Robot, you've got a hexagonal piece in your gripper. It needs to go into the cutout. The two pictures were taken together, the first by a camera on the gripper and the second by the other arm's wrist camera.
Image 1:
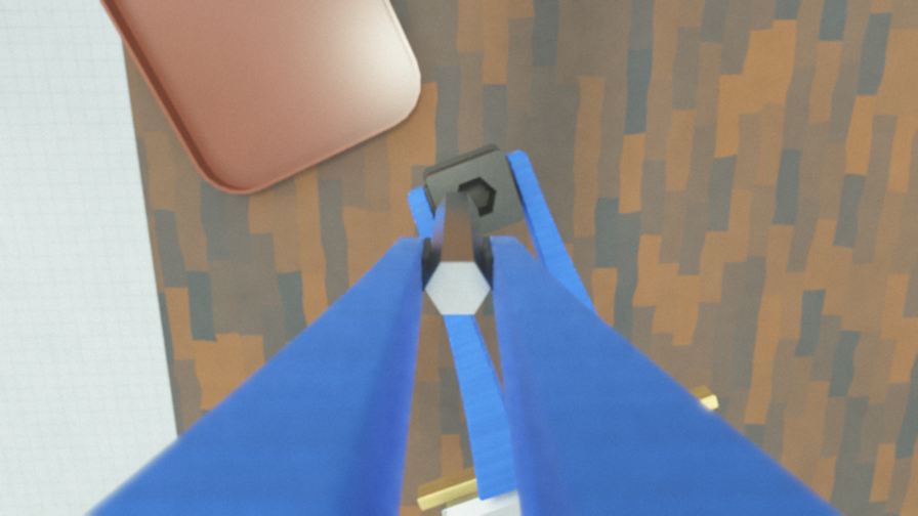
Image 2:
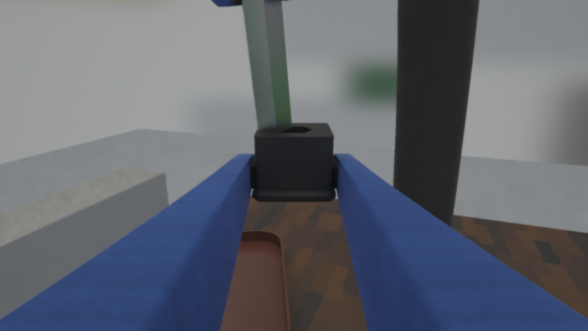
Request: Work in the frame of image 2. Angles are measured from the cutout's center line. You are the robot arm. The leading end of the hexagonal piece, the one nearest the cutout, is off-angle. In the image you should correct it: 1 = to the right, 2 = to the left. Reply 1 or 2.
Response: 2
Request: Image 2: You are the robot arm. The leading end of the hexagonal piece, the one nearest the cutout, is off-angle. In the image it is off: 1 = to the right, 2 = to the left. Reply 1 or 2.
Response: 1
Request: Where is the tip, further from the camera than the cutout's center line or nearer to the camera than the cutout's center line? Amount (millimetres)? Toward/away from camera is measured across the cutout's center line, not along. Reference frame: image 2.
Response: nearer, 1 mm
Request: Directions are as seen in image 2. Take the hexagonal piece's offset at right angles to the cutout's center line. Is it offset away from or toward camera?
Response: Toward
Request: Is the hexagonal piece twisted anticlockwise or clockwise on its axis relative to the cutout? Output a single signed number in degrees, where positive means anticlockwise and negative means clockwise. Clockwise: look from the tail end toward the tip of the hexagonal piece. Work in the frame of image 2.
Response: -20
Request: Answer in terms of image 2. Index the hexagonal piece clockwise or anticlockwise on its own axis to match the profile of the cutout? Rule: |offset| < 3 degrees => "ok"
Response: anticlockwise
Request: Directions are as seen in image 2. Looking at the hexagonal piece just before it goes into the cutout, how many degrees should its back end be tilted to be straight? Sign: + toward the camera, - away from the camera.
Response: -5°
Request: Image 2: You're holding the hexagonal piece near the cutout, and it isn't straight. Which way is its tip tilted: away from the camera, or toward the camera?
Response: away
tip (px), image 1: (456, 209)
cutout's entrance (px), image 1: (475, 198)
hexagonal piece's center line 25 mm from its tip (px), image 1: (457, 231)
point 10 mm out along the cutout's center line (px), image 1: (478, 202)
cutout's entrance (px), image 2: (293, 129)
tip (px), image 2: (274, 127)
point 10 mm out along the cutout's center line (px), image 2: (293, 102)
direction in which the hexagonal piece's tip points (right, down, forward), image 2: [0.08, 0.92, 0.39]
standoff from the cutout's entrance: 1 mm
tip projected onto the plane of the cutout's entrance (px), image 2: (274, 129)
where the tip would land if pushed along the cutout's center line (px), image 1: (456, 209)
